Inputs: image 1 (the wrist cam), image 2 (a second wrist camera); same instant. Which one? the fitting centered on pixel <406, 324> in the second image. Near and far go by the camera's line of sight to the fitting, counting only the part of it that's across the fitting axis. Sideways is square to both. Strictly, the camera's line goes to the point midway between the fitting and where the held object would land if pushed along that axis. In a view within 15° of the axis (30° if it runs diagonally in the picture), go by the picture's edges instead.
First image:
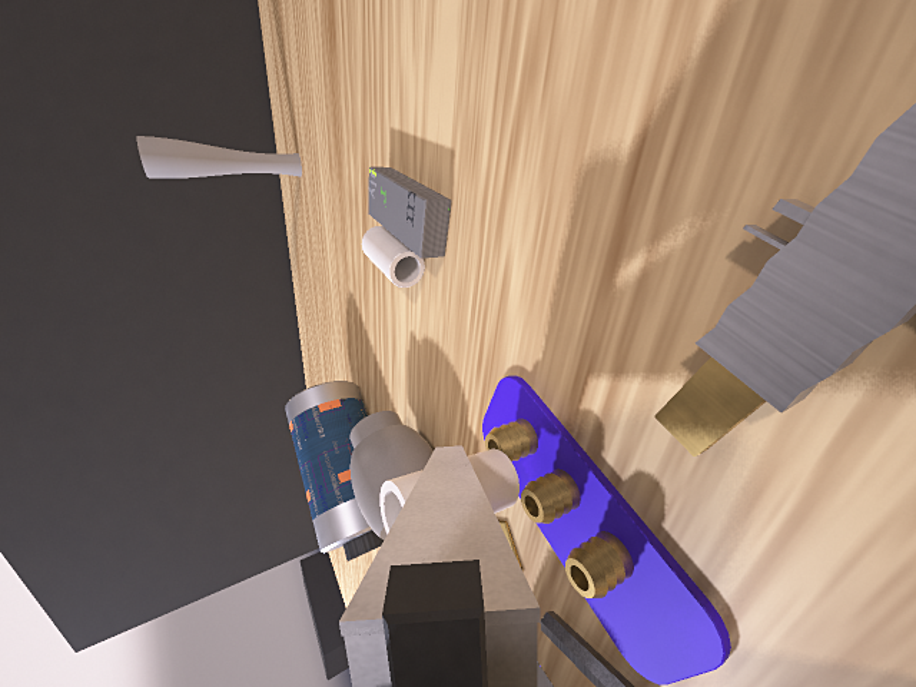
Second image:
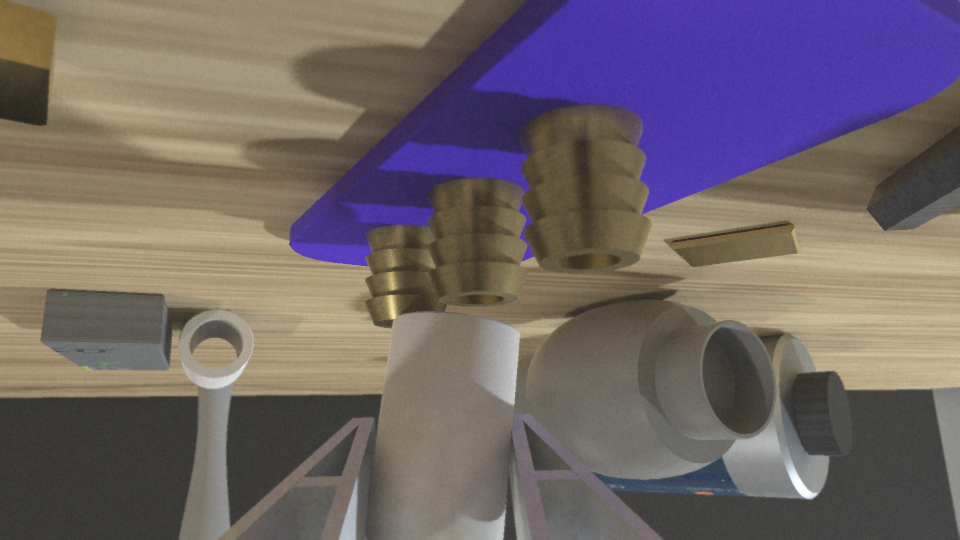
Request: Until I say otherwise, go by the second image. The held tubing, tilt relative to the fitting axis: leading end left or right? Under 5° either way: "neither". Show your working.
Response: Leading end at [456, 327]
20 mm back along its center line: [441, 466]
If it were straight, that would be at [459, 466]
The difference has a component of 18.2 px left
At about 7.09 px/mm, that's 18.2 / 7.09 = 2.6 mm
Its rear end leans asin(2.6 / 20) = 7° that way, so its leading end points right
Answer: Right
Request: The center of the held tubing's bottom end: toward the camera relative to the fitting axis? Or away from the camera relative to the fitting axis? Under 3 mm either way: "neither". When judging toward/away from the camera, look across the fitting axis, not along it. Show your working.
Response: The second image: leading end at [456, 327], fitting at [406, 324]
The first image: leading end at [499, 477], fitting at [493, 448]
Let g be the gap along the axis, d the offset away from the second image's camera, and s the offset to the right in the second image
s ≈ 7.6 mm
In the second image it looks 0.6 mm out along the axis: 0.99 g + 0.16 d - 0.01 s = 0.6
In the first image it looks 9.3 mm across the axis (down is positive): -0.62 d + 0.78 s = 9.3
Solving: g = 1.6 mm, d = -5.4 mm
Answer: Toward
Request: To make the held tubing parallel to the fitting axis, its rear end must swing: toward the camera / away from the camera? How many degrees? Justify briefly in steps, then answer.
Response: If it were straight, the held tubing would be seen about 81° from end-on
It's seen about 77° from end-on
Its rear end leans 81 - 77 = 4° toward the camera, so its leading end points away from the camera
Answer: Away, 4°
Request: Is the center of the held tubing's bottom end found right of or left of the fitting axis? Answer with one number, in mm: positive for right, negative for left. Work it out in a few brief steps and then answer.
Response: Leading end at [456, 327], fitting at [406, 324]
Gap along the axis ≈ 1.5 mm
Pushed straight on, it lands at [456, 317]
Its miss has a component of 49.7 px right
Scale that way ≈ 6.54 px/mm
Offset = 49.7 / 6.54 = 7.6 mm
Answer: 7.6
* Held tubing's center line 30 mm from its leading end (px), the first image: [421, 506]
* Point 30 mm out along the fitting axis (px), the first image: [413, 480]
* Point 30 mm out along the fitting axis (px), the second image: [406, 527]
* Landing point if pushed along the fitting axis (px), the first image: [503, 475]
